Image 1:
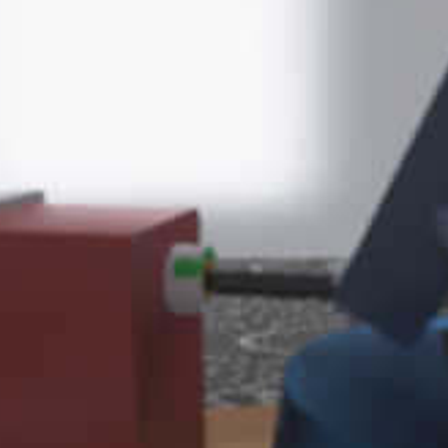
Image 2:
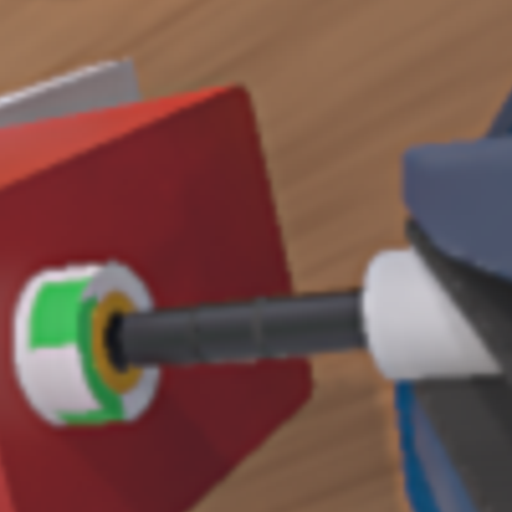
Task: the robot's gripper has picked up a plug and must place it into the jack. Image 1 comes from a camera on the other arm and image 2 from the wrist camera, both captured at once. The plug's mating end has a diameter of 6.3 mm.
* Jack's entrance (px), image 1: (208, 280)
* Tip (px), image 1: (212, 281)
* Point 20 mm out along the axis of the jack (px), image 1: (290, 284)
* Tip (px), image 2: (129, 340)
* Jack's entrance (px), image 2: (119, 341)
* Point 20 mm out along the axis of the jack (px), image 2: (286, 326)
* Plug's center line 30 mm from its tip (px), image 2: (390, 316)
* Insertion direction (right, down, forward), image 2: [-0.84, 0.10, 0.53]
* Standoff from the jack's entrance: 1.1 mm
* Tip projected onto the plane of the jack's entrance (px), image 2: (120, 340)
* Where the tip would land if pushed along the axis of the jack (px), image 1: (208, 281)
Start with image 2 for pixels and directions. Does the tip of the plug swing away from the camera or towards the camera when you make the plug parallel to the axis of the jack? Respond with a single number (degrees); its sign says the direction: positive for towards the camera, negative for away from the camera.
0
